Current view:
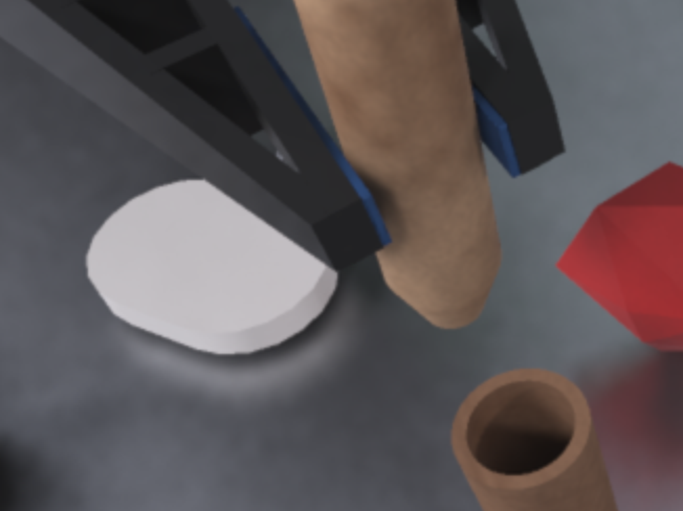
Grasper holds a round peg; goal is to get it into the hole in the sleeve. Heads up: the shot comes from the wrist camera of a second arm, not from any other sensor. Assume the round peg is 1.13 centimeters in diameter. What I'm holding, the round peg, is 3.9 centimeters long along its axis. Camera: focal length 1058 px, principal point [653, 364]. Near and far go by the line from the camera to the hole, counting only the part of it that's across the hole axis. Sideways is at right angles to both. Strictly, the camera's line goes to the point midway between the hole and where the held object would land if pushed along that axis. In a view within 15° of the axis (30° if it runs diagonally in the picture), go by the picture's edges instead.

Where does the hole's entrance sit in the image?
[520, 426]

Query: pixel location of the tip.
[453, 305]

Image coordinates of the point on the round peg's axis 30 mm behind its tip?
[391, 57]

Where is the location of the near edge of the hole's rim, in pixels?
[538, 470]

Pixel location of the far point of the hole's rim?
[503, 385]

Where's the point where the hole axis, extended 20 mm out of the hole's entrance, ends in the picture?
[475, 311]

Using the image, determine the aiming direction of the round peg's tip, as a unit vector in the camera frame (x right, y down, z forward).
[0.01, 0.60, 0.80]

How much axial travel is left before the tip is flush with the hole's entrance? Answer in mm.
12.0 mm

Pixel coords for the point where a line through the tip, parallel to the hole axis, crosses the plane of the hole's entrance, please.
[481, 372]

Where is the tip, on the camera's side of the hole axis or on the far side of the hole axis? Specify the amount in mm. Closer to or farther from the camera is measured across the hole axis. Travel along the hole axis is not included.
far side, 8.6 mm

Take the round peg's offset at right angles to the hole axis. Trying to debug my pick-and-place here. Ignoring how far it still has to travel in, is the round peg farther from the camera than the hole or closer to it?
Farther

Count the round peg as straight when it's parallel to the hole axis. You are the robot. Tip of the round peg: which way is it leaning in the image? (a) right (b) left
b

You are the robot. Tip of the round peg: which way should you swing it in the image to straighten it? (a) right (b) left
a

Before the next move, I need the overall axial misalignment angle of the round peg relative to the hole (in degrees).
6°
